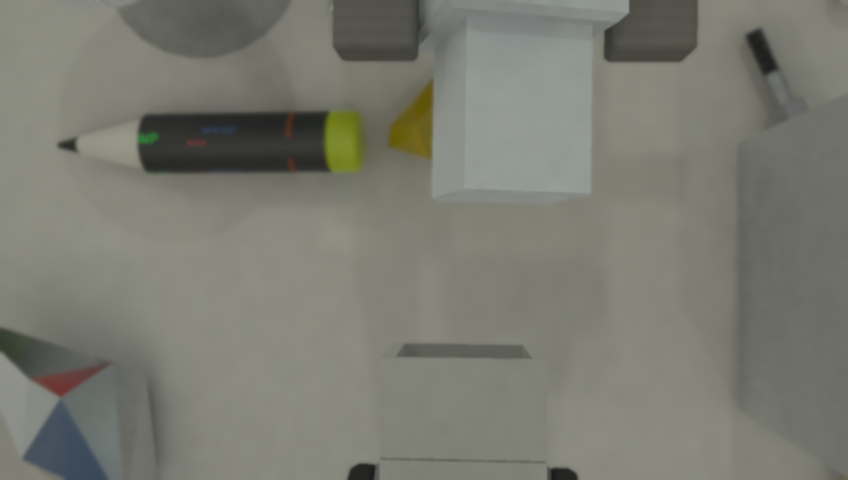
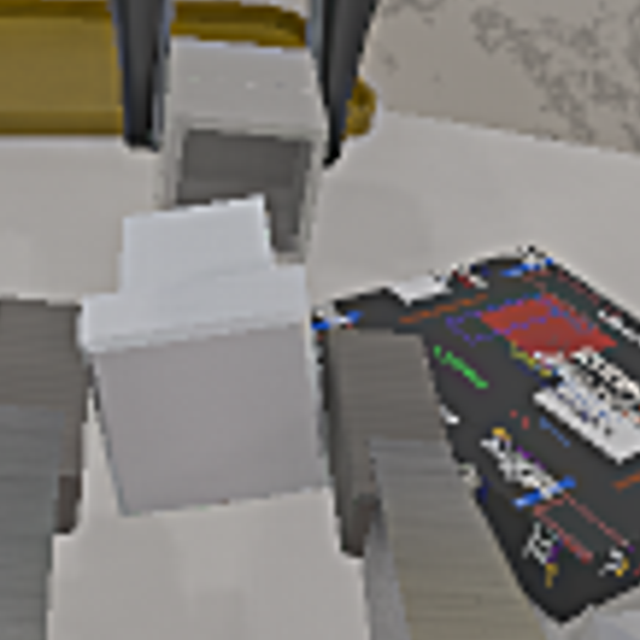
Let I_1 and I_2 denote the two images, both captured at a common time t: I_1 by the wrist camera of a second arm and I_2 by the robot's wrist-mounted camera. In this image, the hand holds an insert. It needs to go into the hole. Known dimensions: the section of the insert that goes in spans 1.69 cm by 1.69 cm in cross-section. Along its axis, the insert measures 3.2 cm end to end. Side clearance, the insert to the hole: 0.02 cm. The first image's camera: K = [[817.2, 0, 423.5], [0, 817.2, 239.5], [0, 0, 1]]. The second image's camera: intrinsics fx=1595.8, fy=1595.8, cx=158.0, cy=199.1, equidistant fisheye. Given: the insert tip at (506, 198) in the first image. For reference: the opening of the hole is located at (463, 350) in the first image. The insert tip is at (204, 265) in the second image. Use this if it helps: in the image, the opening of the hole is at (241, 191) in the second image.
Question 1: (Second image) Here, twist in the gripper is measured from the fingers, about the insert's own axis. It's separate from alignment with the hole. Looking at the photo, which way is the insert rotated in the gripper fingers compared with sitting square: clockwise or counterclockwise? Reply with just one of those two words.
counterclockwise

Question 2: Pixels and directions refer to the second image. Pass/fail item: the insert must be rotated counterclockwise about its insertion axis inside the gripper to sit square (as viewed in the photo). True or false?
False

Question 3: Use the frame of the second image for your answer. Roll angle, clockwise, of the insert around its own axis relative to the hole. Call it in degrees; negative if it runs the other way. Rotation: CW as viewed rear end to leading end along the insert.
-16

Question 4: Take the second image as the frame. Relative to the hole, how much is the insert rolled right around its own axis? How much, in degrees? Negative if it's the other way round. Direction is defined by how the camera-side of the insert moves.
-16

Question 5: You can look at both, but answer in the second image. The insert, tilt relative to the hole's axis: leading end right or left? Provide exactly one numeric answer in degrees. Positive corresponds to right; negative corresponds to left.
0

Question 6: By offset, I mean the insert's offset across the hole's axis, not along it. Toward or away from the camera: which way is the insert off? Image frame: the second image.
Toward the camera
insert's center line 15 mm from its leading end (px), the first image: (508, 88)
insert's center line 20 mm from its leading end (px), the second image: (208, 356)
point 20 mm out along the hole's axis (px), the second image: (249, 268)
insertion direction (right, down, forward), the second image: [-0.01, -0.47, 0.88]
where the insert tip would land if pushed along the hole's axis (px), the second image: (199, 185)
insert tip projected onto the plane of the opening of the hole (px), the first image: (505, 351)
